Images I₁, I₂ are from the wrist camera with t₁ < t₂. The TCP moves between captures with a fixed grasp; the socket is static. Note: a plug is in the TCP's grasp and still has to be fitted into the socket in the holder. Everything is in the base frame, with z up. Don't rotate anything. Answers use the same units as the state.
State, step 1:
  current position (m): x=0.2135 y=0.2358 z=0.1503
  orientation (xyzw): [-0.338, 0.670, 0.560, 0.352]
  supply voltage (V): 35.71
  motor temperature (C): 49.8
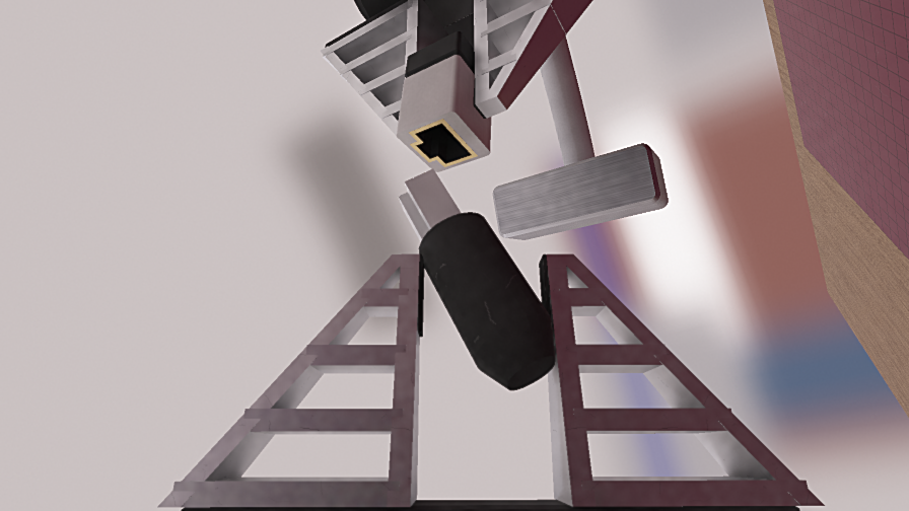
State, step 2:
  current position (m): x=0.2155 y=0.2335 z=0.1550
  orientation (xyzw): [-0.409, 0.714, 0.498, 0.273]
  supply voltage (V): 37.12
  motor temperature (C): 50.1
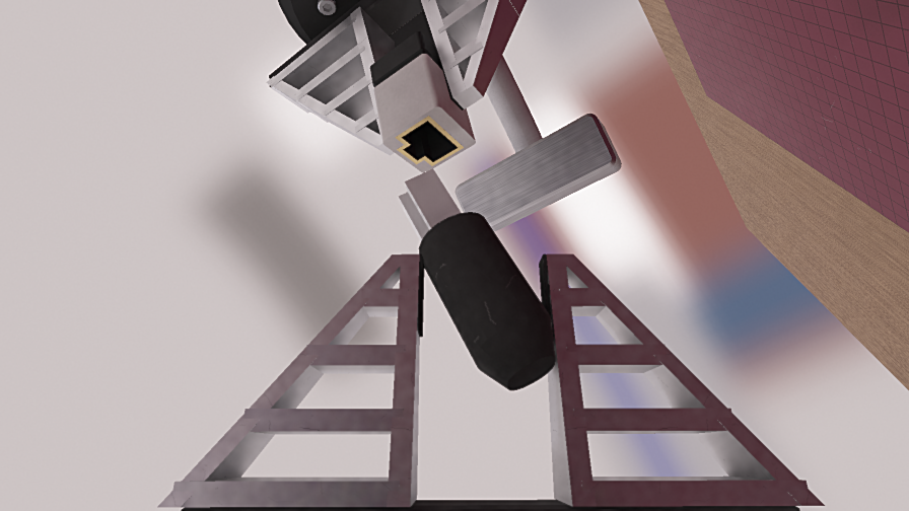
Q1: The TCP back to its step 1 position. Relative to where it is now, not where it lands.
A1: x=-0.0020 y=0.0023 z=-0.0047

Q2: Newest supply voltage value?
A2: 37.12 V

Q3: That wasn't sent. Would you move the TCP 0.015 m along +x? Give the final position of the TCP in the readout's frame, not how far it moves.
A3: x=0.2305 y=0.2335 z=0.1550
